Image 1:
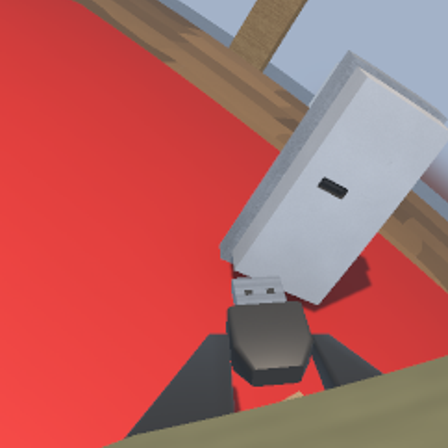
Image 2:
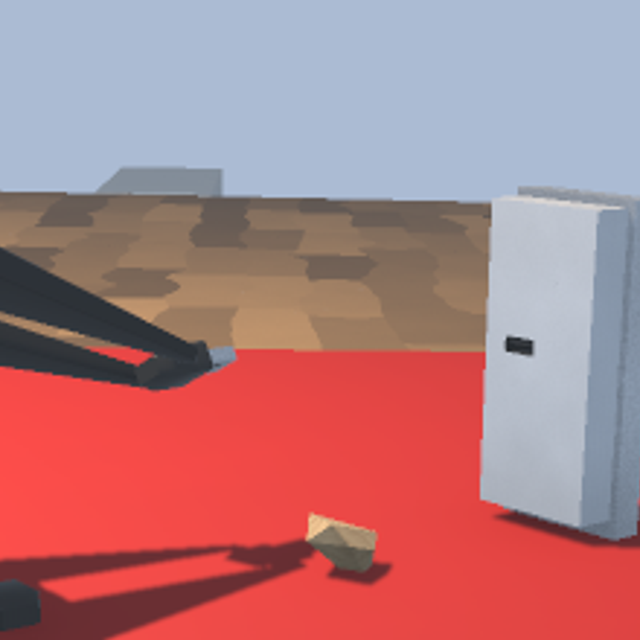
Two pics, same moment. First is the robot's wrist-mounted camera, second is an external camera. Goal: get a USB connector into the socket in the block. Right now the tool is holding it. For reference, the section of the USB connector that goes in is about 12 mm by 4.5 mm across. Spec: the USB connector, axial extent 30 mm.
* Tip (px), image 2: (224, 359)
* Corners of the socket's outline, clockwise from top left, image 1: (323, 176), (349, 190), (341, 200), (316, 186)

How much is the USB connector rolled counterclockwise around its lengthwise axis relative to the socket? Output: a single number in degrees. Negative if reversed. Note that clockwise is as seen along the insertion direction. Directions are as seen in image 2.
28.5

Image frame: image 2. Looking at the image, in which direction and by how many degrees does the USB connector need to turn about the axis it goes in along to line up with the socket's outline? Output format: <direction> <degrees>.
clockwise 28.5
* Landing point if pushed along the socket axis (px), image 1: (232, 144)
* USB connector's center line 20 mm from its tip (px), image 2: (173, 366)
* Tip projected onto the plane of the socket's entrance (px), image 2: (423, 334)
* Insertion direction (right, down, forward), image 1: [-0.04, -0.61, 0.79]
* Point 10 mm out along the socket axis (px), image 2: (497, 349)

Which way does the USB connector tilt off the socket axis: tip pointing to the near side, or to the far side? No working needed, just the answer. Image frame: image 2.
Far side

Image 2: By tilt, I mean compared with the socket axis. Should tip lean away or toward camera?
toward
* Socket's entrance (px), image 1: (333, 188)
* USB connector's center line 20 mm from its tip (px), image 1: (269, 341)

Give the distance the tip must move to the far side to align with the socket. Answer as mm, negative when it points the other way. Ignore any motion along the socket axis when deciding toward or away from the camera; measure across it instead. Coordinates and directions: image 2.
-44.3

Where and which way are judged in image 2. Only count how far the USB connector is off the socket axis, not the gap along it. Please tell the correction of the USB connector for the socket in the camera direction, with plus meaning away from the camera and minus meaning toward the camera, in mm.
-44.3 mm
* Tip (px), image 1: (255, 283)
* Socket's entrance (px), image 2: (519, 346)
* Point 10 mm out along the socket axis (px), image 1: (338, 200)
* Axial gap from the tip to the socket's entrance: 83.7 mm
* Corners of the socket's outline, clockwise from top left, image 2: (505, 335), (534, 340), (533, 357), (504, 351)

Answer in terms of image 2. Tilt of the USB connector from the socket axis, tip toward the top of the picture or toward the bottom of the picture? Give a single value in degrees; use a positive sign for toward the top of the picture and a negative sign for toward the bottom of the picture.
1.2
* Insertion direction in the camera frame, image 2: [0.74, -0.18, 0.65]

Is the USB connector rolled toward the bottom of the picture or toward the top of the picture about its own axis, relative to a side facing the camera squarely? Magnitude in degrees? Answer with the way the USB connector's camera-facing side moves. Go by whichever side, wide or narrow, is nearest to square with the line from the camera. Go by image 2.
14.9 degrees up
